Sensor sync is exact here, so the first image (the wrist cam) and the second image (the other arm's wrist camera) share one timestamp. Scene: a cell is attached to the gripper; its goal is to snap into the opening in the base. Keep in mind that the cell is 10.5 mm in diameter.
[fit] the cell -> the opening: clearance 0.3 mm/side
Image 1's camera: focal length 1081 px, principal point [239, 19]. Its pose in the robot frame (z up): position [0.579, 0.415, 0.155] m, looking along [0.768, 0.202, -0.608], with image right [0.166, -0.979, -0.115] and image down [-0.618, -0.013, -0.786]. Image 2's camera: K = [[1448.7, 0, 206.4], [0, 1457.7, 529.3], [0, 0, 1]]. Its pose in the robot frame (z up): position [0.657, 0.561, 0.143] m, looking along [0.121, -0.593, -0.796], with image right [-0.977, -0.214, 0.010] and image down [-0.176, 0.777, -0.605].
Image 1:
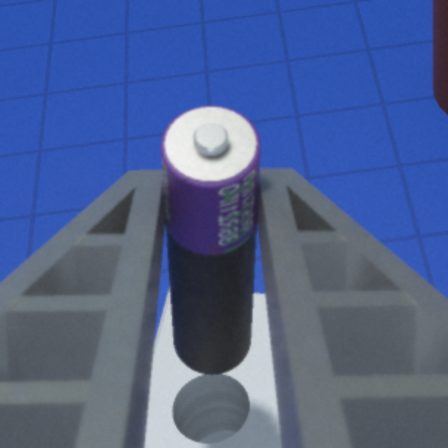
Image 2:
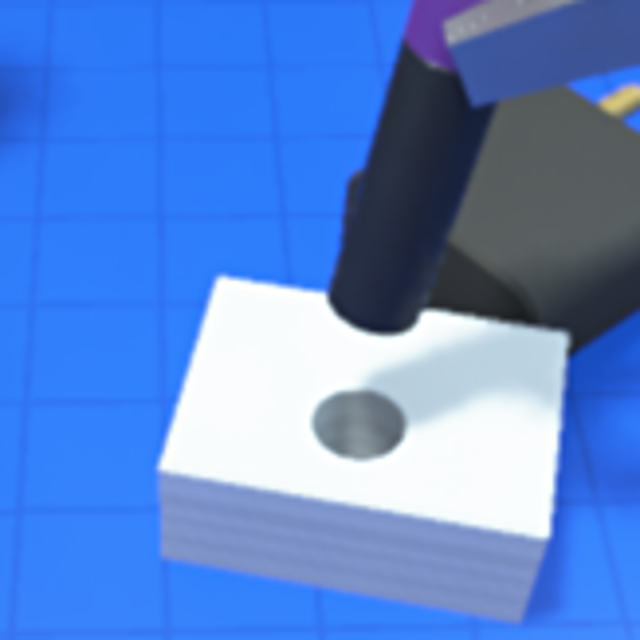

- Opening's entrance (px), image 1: [210, 407]
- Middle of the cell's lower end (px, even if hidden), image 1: [212, 338]
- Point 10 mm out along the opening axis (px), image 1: [201, 366]
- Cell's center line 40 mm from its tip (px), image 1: [210, 165]
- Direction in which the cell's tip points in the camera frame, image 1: [-0.01, 0.68, 0.73]
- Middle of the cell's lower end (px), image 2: [372, 308]
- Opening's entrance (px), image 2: [358, 424]
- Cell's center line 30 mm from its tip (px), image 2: [456, 50]
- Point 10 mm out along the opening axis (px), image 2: [367, 363]
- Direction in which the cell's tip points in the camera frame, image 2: [-0.18, 0.69, 0.71]
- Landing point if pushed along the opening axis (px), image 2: [358, 409]
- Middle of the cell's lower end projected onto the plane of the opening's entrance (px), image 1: [226, 406]
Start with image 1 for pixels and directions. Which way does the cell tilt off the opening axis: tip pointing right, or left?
Left
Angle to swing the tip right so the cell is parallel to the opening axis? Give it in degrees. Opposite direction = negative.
5
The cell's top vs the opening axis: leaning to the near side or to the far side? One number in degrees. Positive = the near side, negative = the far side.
11
